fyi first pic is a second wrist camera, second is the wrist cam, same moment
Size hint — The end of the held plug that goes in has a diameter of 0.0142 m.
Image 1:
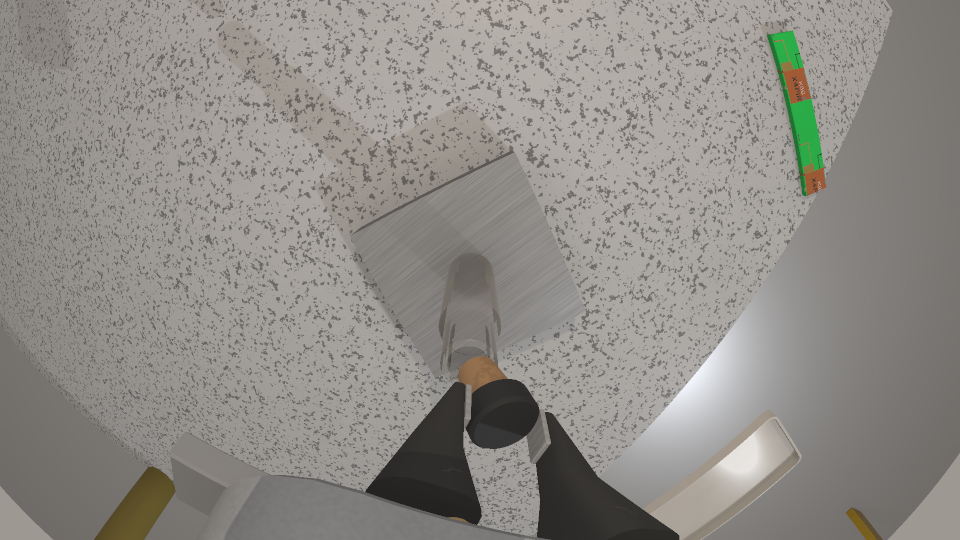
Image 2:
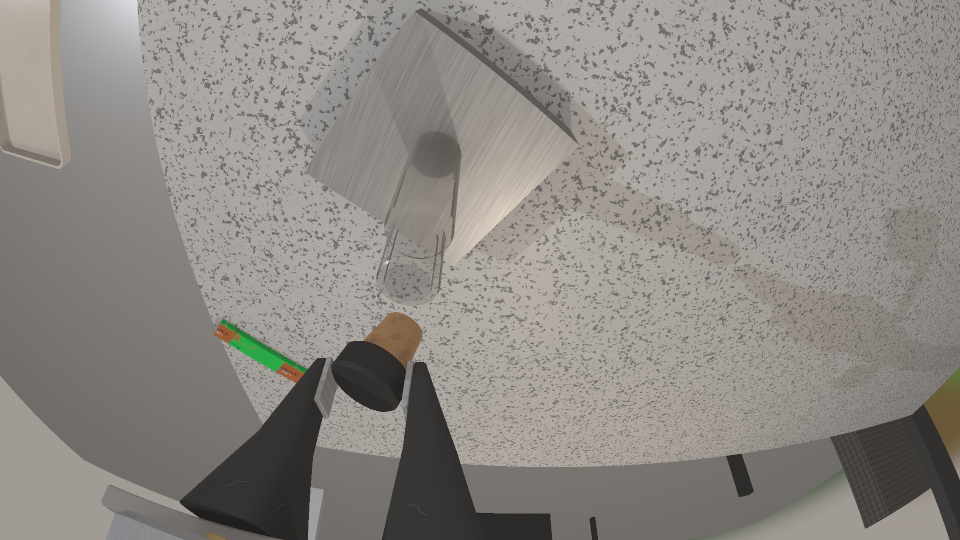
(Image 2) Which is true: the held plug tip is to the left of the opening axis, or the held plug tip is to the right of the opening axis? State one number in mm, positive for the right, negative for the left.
1.3
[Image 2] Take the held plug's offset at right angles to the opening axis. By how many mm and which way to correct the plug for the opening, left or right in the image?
1.3 mm left
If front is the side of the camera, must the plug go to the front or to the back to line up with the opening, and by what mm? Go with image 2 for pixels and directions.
To the front, 5.7 mm.
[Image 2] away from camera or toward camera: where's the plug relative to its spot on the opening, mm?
away from camera, 5.7 mm
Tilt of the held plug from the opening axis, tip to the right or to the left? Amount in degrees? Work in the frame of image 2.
Right, 20°
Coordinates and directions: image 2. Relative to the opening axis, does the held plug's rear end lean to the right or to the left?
Left
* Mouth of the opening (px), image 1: (469, 365)
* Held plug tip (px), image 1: (476, 371)
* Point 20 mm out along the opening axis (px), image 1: (468, 401)
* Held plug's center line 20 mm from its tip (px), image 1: (501, 417)
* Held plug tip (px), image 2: (404, 327)
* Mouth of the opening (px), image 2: (407, 283)
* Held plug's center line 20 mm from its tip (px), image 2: (368, 380)
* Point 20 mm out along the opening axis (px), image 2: (398, 334)
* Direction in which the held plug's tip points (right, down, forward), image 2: [0.36, -0.60, 0.72]
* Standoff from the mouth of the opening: 12.3 mm
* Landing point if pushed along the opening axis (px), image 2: (409, 297)
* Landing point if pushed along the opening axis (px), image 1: (476, 351)
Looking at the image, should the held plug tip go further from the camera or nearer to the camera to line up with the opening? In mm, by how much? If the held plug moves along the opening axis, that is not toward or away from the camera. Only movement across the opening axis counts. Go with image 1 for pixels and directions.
Further, 5.3 mm
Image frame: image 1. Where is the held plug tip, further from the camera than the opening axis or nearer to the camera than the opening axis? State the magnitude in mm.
Nearer, 5.3 mm
